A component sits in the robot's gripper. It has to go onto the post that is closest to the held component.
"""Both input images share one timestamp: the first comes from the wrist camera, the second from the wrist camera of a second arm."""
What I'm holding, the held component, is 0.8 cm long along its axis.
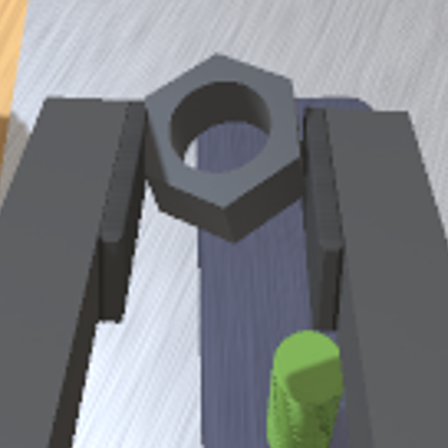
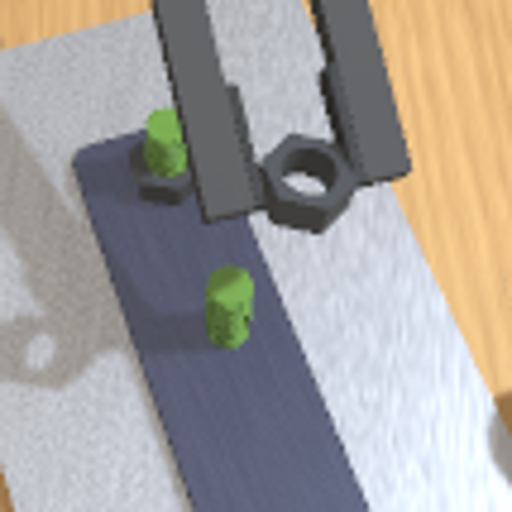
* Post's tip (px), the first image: (310, 365)
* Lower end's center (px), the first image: (230, 165)
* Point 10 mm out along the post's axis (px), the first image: (316, 331)
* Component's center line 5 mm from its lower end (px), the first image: (224, 142)
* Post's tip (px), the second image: (229, 285)
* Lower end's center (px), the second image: (301, 197)
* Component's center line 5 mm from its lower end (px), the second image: (306, 181)
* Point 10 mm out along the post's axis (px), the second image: (231, 263)
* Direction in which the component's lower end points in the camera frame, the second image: [-0.13, 0.73, 0.67]
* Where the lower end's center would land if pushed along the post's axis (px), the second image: (289, 290)
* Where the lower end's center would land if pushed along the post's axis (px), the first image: (223, 329)
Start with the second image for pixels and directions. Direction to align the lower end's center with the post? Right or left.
Left
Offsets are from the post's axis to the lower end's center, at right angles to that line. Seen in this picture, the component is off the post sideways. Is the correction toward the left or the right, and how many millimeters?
Toward the left, 12.6 mm
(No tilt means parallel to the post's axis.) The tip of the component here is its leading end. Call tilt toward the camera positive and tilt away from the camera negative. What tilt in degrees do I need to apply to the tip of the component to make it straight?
-7°
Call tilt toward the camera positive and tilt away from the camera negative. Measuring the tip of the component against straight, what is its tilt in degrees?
+7°
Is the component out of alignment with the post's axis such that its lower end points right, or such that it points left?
Left
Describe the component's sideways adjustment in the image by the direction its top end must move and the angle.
Left, 7°
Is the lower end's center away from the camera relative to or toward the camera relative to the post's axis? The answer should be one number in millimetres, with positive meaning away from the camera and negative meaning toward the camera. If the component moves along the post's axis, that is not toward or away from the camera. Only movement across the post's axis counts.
-0.1
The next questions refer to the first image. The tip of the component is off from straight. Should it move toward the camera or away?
toward
